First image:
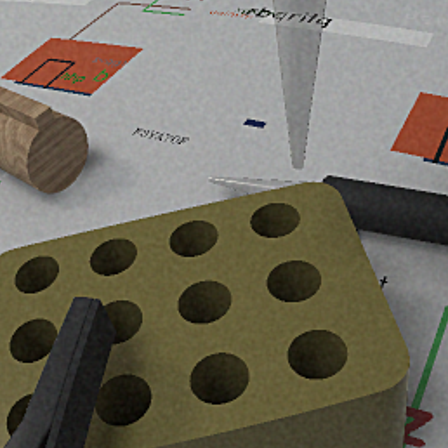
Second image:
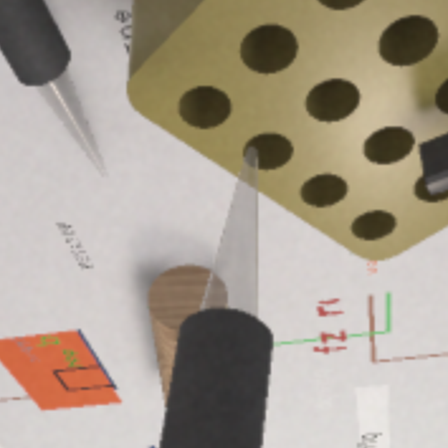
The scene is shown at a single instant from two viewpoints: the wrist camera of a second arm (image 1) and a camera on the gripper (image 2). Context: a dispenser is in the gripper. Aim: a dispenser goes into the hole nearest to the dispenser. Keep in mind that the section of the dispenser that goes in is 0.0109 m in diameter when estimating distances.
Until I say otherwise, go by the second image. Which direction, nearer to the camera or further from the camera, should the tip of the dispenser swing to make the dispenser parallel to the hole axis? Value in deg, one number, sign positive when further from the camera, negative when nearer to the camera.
-1
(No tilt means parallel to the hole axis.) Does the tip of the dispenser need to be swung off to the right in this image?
No.
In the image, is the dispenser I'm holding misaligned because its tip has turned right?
Yes
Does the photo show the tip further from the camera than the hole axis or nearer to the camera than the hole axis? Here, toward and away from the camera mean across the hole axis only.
nearer
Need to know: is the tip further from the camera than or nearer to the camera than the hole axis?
nearer
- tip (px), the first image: (297, 166)
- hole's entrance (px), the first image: (293, 280)
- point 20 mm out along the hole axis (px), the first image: (285, 217)
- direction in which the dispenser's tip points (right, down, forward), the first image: [-0.08, 0.79, 0.61]
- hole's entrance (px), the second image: (268, 49)
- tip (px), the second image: (252, 151)
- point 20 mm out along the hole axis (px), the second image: (272, 116)
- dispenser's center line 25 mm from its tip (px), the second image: (238, 251)
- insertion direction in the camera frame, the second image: [0.01, -0.89, 0.46]
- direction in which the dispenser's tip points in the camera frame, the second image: [0.13, -0.88, 0.45]
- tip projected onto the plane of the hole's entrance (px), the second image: (248, 45)
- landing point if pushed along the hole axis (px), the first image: (309, 270)
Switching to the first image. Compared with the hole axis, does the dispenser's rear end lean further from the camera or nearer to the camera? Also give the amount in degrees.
further, 5°
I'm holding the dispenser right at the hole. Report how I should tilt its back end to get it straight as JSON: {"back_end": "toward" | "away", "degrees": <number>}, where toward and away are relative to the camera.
{"back_end": "toward", "degrees": 5}
